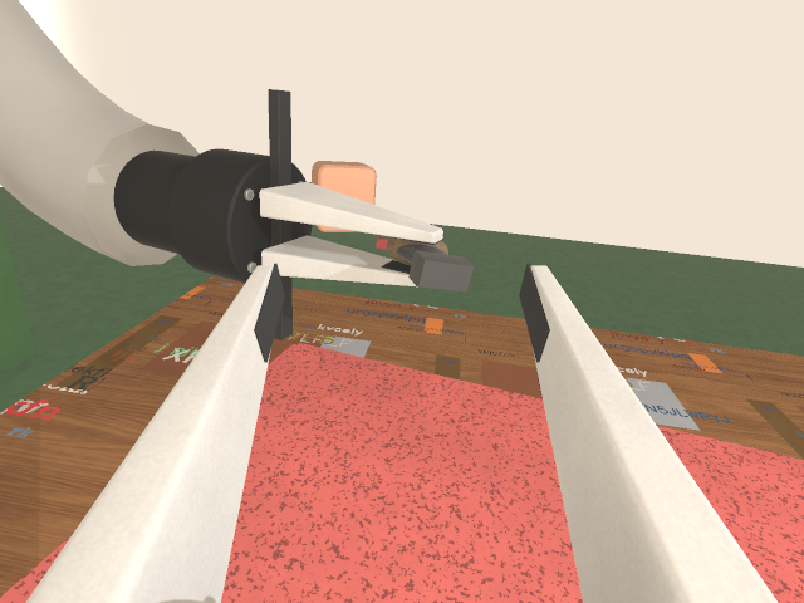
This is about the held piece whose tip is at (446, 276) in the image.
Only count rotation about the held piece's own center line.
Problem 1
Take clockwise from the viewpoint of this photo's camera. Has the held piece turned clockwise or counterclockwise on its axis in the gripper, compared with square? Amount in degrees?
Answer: Clockwise, 8°

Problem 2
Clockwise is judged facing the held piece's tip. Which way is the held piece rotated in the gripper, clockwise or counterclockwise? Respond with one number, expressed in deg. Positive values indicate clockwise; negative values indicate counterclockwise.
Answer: 8
